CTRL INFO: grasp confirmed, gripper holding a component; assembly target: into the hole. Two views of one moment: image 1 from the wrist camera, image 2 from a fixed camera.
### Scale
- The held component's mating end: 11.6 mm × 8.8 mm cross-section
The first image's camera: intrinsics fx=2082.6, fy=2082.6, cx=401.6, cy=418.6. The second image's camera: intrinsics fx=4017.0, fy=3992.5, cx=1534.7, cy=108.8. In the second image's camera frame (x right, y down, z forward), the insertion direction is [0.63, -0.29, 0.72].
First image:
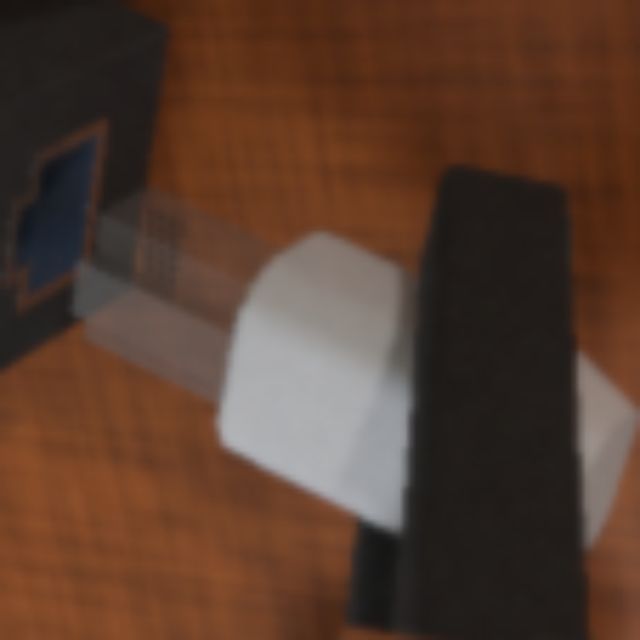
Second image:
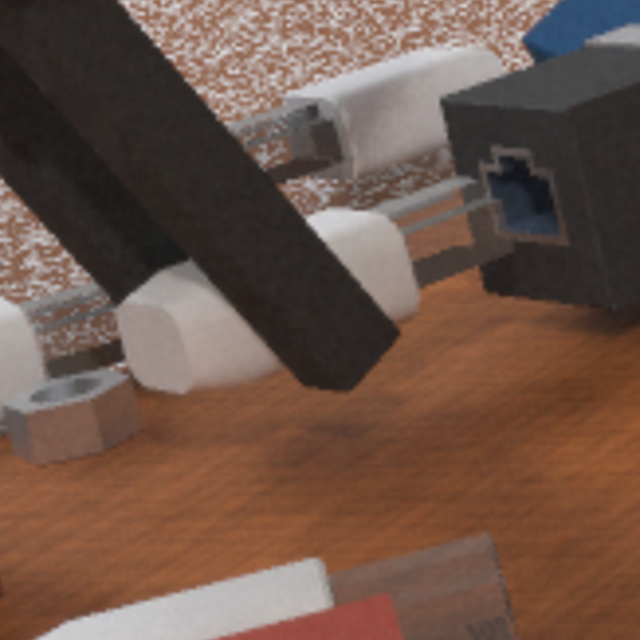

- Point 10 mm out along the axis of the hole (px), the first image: [164, 265]
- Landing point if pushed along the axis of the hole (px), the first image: [64, 235]
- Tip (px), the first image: [114, 260]
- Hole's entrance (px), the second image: [523, 204]
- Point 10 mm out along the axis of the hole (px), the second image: [453, 230]
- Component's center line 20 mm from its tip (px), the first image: [324, 363]
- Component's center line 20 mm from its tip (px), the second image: [336, 277]
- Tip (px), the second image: [480, 221]

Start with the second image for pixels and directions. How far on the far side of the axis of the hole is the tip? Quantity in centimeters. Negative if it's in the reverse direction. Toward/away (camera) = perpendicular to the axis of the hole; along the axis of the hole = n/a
0.23

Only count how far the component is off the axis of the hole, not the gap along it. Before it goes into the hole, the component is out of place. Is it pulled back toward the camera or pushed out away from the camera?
Pushed out
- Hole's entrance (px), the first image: [62, 215]
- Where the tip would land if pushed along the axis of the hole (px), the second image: [514, 208]
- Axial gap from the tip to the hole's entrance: 0.49 cm
